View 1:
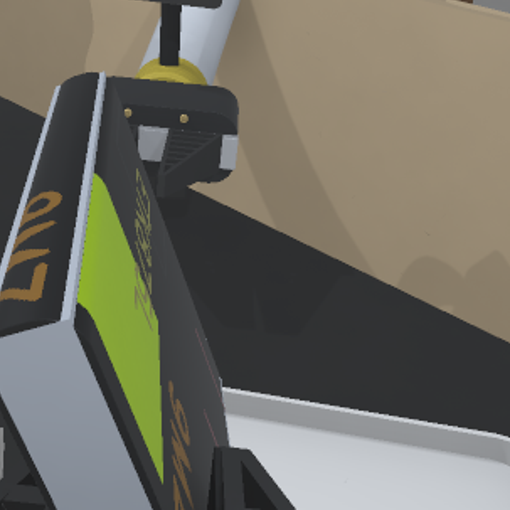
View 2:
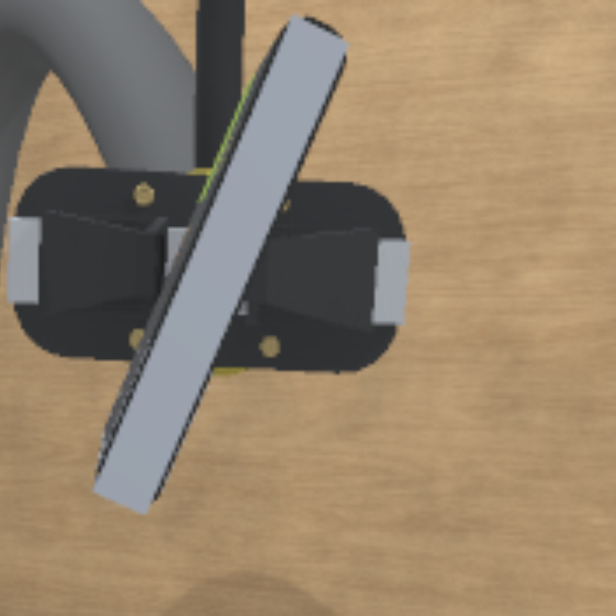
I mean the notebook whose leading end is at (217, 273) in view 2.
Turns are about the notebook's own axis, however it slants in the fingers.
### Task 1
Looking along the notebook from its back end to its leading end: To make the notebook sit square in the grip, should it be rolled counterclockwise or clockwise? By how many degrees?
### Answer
21° clockwise
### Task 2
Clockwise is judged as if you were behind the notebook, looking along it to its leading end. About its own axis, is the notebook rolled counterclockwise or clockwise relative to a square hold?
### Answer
Counterclockwise
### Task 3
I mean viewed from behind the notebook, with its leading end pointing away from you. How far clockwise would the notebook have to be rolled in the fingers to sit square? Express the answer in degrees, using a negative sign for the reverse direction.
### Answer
21
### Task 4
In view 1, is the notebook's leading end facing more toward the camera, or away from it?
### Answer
Away
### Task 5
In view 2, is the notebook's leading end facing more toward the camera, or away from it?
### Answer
Toward
